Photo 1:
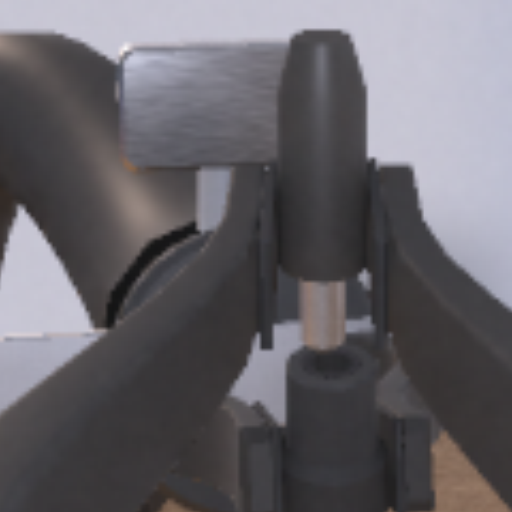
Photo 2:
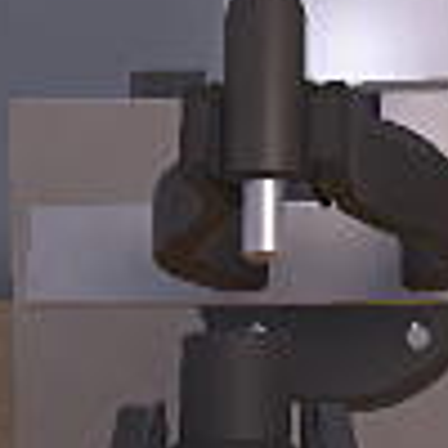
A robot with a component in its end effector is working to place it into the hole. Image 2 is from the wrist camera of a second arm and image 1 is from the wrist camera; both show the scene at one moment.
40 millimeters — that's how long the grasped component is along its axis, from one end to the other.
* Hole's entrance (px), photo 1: (331, 363)
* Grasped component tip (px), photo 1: (323, 344)
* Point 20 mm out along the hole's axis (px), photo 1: (330, 228)
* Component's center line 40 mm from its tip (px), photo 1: (321, 37)
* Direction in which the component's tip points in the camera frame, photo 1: [0.01, 0.98, 0.20]
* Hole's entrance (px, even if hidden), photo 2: (235, 335)
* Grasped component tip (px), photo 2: (263, 260)
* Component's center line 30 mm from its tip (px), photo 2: (265, 39)
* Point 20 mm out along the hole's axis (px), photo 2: (237, 169)
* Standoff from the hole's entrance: 11.0 mm
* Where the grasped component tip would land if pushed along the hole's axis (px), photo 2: (263, 345)
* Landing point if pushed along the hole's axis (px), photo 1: (323, 423)
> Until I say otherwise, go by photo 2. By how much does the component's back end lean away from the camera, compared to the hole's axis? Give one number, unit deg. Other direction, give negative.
0
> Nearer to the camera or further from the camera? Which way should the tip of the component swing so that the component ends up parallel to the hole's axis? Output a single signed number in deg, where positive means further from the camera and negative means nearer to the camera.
0
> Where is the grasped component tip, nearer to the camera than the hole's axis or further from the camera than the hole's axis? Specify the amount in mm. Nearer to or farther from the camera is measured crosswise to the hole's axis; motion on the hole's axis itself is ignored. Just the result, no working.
Further, 14.7 mm
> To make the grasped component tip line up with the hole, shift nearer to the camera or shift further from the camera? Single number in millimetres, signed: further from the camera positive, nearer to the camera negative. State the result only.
-14.7
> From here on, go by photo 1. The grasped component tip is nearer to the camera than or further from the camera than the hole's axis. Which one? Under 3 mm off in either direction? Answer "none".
Nearer
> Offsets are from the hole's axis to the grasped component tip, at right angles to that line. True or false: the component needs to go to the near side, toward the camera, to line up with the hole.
False
